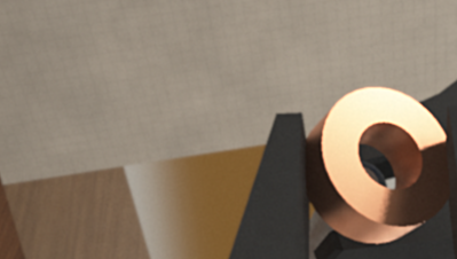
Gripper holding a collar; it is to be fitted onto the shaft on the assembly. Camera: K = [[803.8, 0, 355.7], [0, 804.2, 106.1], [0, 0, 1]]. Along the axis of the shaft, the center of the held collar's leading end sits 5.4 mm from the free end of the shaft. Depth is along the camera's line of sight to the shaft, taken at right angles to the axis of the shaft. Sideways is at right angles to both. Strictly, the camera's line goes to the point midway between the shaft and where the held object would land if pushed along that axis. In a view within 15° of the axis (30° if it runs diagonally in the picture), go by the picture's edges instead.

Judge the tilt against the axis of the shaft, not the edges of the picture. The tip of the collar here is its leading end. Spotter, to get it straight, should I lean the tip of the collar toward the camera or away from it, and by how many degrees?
Away from the camera, 10°
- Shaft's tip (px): (359, 185)
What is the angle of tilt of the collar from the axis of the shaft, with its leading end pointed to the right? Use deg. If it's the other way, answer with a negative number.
-12
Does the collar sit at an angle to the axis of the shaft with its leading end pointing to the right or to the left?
Left
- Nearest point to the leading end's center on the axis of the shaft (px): (365, 175)
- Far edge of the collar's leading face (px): (391, 124)
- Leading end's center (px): (364, 175)
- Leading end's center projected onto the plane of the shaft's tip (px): (359, 184)
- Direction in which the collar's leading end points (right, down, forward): [-0.42, 0.41, 0.81]
